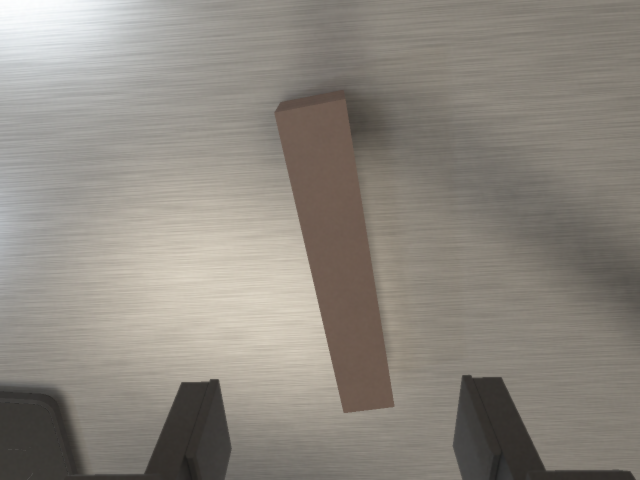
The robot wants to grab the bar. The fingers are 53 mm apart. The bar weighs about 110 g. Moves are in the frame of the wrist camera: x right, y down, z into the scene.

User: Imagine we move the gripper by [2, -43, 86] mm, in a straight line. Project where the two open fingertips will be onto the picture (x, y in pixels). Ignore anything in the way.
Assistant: [273, 235] and [398, 231]

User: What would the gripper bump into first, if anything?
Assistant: Nothing

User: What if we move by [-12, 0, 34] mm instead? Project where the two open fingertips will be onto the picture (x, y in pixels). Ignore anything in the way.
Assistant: [210, 370] and [382, 367]

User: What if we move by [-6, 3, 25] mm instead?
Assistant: [221, 389] and [407, 386]

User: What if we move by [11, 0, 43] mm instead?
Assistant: [287, 362] and [449, 359]
